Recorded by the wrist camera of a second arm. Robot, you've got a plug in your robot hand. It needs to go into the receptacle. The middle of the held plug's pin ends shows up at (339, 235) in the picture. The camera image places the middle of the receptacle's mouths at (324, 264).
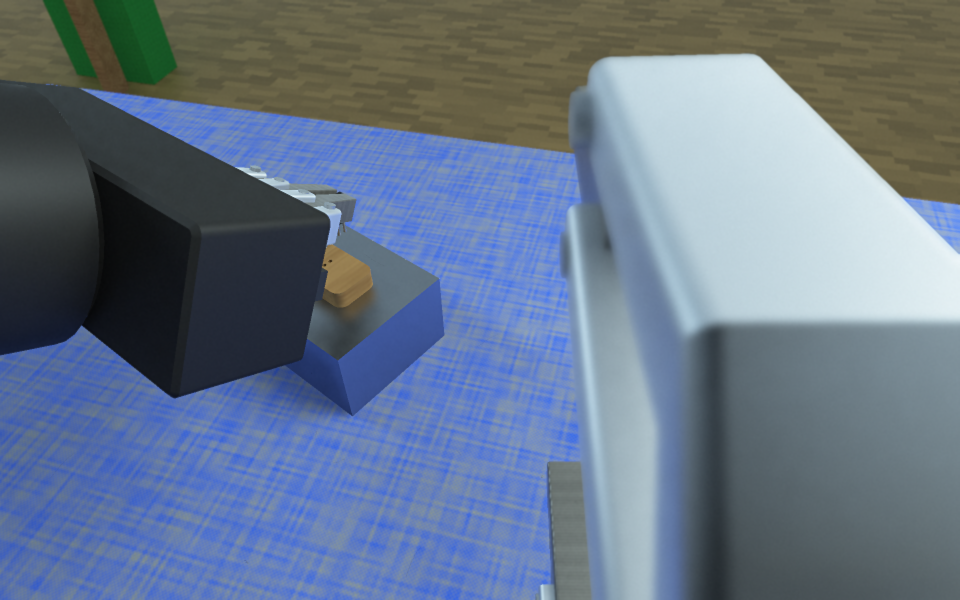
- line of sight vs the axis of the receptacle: 49.6°
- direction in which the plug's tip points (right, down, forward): [-0.01, 0.75, 0.66]
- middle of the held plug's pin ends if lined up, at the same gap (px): (319, 247)
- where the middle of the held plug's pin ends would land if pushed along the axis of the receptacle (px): (343, 252)
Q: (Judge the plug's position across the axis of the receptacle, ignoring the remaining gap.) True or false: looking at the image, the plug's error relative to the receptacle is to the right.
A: True
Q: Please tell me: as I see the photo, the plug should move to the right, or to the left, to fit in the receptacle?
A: To the left
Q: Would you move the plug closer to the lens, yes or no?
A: Yes
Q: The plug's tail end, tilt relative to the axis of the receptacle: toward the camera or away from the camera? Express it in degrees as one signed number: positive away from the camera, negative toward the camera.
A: +2.2
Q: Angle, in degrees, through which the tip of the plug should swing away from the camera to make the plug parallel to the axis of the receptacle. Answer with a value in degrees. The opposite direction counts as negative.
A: +2.2
